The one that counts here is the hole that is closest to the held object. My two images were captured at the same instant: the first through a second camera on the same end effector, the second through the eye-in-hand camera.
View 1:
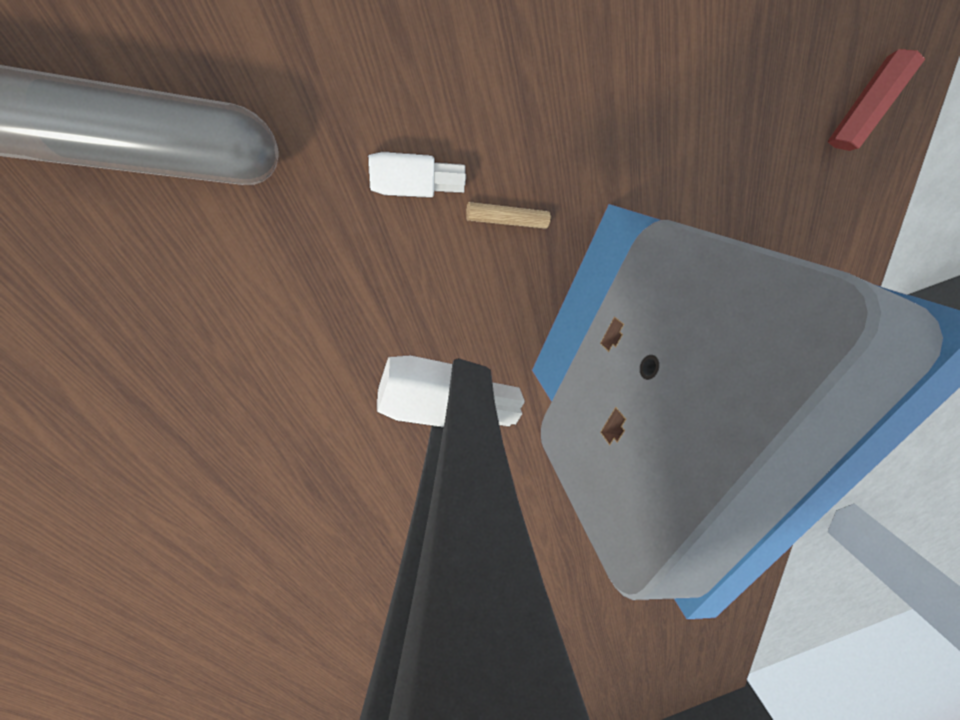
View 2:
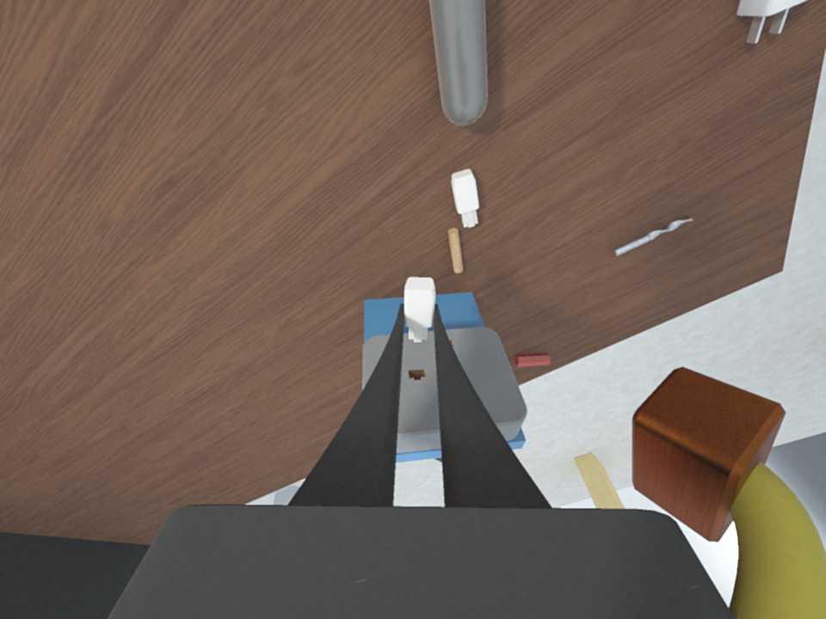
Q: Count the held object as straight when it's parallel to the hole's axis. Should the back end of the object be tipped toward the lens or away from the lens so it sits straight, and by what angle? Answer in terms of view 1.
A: Away from the lens, 1.5°
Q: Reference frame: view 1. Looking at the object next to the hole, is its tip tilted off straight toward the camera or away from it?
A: Its tip is tilted off away from the camera.
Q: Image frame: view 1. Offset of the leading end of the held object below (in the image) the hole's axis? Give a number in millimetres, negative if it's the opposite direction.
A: -1
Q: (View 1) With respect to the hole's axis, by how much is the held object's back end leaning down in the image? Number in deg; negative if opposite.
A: -0.5
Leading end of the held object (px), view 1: (515, 407)
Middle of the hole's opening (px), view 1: (612, 426)
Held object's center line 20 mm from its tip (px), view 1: (459, 397)
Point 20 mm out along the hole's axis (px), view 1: (566, 418)
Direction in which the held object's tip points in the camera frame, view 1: [0.91, 0.20, 0.36]
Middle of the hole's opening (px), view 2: (416, 373)
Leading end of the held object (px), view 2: (417, 335)
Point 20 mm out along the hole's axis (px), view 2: (417, 356)
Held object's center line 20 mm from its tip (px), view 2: (418, 314)
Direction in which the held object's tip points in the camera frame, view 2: [-0.02, 0.71, 0.71]
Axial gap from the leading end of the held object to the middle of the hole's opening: 40 mm
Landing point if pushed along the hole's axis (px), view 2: (417, 372)
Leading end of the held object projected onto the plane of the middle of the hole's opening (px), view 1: (611, 422)
